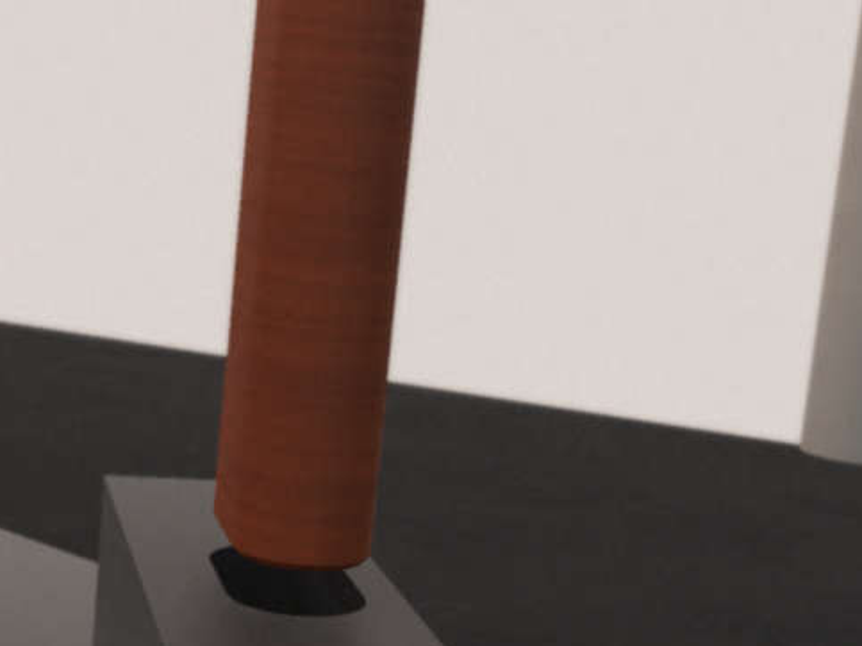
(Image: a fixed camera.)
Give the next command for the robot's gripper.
It's lined up and straight, so slide it straight in.

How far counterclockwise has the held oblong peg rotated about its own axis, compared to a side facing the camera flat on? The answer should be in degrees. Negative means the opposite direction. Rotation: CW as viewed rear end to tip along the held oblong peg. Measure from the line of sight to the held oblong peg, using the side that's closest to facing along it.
11
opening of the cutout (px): [285, 578]
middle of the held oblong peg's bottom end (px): [288, 537]
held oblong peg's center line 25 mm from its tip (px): [303, 377]
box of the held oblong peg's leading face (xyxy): [219, 508, 361, 571]
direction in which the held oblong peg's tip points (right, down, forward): [-0.09, 0.98, 0.18]
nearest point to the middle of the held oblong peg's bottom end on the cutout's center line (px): [288, 537]
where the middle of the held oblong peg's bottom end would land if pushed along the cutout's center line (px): [285, 578]
